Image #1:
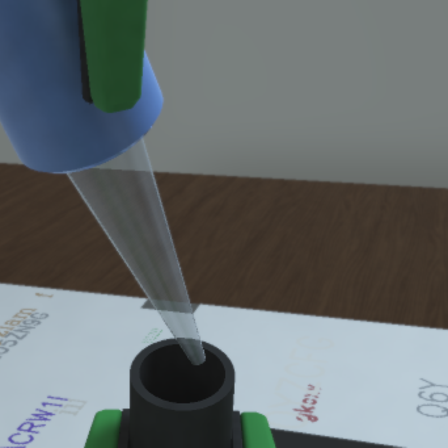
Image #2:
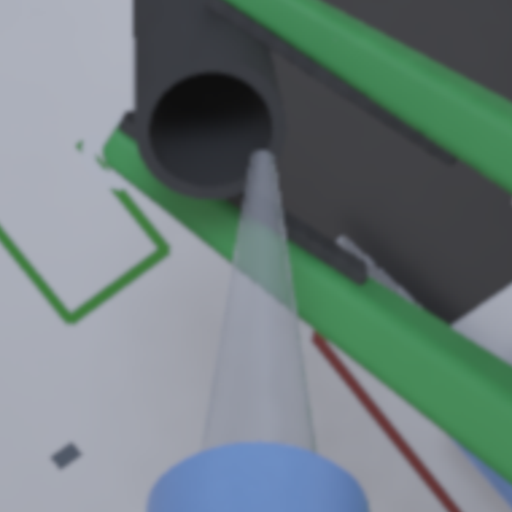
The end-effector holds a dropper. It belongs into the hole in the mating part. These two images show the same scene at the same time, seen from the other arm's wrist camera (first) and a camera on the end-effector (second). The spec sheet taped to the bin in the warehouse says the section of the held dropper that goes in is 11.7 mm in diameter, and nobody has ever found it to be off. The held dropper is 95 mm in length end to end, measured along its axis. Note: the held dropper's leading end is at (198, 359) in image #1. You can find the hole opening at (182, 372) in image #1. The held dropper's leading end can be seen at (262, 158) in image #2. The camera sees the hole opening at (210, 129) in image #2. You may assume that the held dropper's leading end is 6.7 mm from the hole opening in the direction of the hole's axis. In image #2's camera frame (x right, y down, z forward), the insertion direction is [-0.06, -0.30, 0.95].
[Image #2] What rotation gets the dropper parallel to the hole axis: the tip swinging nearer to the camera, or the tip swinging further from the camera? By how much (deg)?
further, 20°
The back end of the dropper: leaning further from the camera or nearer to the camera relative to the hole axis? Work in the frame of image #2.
further
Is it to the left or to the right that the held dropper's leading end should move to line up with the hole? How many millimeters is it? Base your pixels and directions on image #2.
left, 5.1 mm
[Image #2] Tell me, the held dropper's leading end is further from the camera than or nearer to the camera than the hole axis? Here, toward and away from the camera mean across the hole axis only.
further
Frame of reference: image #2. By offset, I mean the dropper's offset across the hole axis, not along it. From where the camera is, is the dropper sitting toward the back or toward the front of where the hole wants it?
back
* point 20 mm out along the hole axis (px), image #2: (220, 206)
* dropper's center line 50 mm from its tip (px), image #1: (73, 87)
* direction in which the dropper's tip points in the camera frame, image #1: [0.32, 0.81, 0.49]
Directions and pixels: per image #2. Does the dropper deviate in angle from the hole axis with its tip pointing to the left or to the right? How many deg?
right, 7°
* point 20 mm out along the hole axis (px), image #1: (185, 266)
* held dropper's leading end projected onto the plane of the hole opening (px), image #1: (196, 393)
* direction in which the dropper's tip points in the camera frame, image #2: [0.02, -0.61, 0.79]
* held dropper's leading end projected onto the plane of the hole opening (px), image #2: (257, 134)
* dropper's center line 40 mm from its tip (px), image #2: (258, 470)
